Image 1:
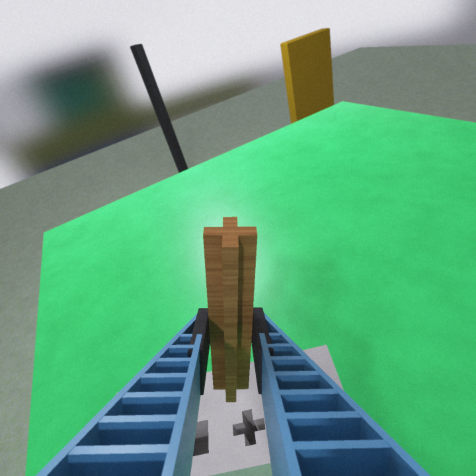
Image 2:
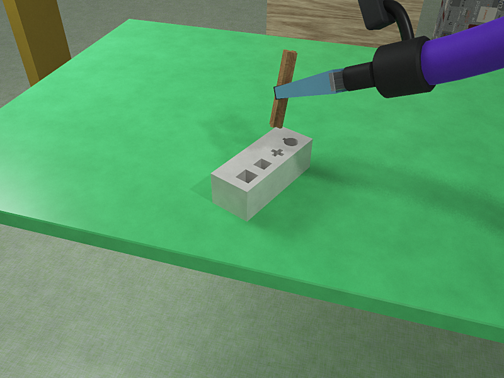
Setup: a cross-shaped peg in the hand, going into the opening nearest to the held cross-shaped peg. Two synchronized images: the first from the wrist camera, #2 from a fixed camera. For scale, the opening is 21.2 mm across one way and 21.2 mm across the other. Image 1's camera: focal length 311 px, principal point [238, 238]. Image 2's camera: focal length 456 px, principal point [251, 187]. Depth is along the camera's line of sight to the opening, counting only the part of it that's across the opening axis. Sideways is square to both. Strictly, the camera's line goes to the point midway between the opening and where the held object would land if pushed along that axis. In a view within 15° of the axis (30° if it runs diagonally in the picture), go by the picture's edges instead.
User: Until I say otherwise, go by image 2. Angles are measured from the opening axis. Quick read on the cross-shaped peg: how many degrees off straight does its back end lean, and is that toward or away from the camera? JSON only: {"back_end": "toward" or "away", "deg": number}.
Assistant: {"back_end": "away", "deg": 12}
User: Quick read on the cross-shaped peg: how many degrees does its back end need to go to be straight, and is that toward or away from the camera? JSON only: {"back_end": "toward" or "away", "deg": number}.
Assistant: {"back_end": "toward", "deg": 12}
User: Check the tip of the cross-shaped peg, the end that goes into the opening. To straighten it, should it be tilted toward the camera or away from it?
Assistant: Away from it
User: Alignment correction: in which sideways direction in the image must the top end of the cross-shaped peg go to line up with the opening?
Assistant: Left
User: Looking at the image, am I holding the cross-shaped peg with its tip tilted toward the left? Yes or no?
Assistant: Yes
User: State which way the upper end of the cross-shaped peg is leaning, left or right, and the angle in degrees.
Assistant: Right, 8 degrees
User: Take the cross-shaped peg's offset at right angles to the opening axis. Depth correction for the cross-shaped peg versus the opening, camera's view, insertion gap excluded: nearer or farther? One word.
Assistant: nearer
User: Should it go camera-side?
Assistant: Yes.
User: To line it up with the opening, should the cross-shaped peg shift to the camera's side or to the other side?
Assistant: the camera's side
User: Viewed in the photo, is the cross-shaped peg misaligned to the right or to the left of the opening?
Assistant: Left
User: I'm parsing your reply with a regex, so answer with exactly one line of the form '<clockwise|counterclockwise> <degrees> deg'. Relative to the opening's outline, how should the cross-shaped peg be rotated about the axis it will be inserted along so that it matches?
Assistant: counterclockwise 4 deg
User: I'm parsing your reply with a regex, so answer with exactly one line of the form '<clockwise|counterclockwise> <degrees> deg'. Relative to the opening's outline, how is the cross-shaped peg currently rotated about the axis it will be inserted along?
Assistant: clockwise 4 deg
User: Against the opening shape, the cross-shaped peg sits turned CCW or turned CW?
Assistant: CW
